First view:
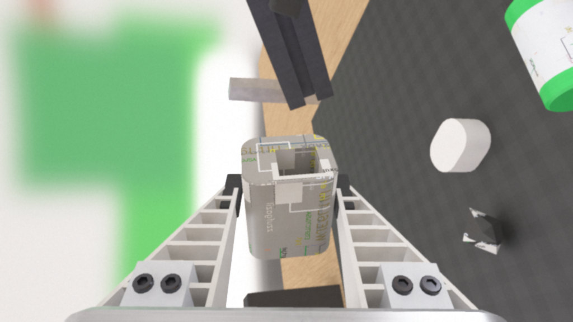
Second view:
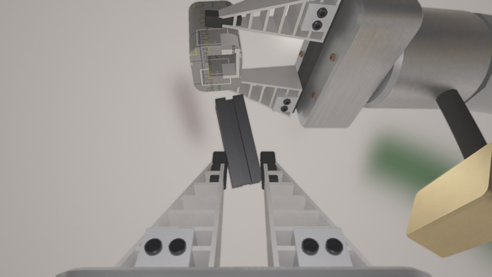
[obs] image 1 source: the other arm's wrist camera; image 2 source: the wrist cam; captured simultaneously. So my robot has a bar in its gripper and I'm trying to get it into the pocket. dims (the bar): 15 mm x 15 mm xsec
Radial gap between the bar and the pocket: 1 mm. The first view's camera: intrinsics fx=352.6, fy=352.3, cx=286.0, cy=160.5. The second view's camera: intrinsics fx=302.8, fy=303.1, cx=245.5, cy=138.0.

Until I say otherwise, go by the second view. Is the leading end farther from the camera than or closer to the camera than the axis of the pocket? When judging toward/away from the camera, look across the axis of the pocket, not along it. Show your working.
The second view: leading end at (228, 101), pocket at (222, 65)
The first view: leading end at (307, 90), pocket at (298, 160)
Let g be the gap along the axis, d the offset away from the second view's camera, and s the offset to the right in the second view
s ≈ 1.3 mm
In the second view it looks 19.3 mm out along the axis: 0.68 g + 0.74 d = 19.3
In the first view it looks 24.0 mm out along the axis: 0.79 g - 0.13 d - 0.6 s = 24.0
Solving: g = 31.0 mm, d = -2.4 mm
=> Closer
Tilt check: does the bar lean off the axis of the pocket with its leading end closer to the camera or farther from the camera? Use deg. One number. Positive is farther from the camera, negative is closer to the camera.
-20
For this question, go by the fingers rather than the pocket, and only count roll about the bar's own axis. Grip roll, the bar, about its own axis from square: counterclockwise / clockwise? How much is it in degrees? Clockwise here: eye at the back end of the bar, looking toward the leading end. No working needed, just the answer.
4° clockwise
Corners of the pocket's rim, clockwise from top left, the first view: (274, 149), (315, 147), (323, 172), (279, 176)
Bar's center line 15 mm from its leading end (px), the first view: (295, 52)
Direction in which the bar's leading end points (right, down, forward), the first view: [0.31, 0.65, 0.70]
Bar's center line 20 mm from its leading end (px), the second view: (236, 136)
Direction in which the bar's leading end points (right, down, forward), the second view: [-0.22, -0.95, 0.23]
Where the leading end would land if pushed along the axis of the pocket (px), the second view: (224, 62)
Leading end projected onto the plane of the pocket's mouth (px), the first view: (304, 162)
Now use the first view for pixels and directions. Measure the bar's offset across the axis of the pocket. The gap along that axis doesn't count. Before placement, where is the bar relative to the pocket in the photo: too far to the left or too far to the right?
It's too far to the right.
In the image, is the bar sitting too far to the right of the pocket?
Yes
